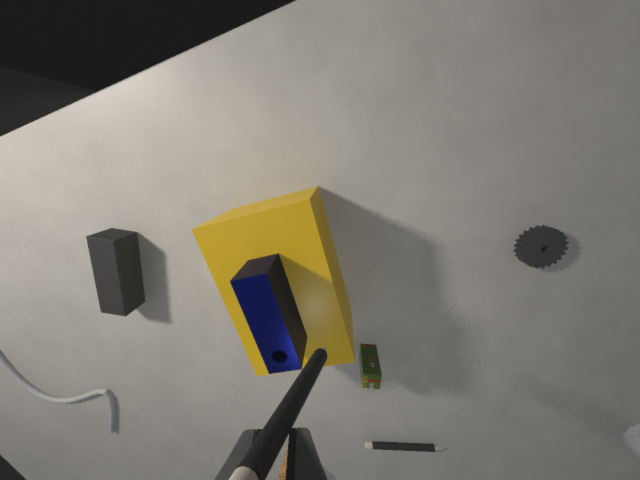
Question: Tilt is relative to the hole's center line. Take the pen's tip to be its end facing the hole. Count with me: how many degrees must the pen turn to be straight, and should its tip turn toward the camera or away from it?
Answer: 18 degrees, toward the camera.
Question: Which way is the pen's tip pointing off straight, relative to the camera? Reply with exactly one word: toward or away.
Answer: away
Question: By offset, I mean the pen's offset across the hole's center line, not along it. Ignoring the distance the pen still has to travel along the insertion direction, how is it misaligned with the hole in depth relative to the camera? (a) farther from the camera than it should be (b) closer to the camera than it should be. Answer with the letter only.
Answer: b
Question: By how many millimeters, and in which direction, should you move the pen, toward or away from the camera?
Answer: 19.4 mm away from the camera
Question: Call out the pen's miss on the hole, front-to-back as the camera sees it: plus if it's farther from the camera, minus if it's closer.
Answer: -19.4 mm
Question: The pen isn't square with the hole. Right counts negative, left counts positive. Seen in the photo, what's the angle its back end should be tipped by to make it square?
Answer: -14°
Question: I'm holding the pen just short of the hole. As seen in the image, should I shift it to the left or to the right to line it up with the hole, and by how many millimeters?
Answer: To the left, 26.9 mm
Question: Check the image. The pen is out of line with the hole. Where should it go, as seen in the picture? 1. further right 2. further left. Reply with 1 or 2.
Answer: 2
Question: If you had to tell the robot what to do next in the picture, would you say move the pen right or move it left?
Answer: I'd say move it left.
